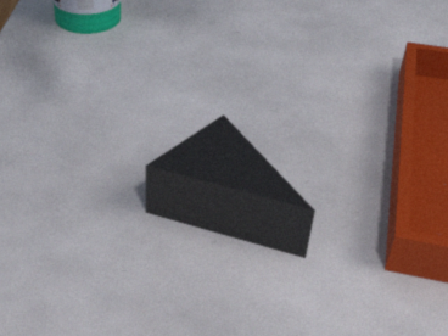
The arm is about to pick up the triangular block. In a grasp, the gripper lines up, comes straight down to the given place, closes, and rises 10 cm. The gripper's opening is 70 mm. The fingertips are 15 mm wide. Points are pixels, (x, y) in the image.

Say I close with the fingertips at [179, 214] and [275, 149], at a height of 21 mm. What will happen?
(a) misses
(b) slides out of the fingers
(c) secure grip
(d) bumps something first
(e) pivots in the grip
c
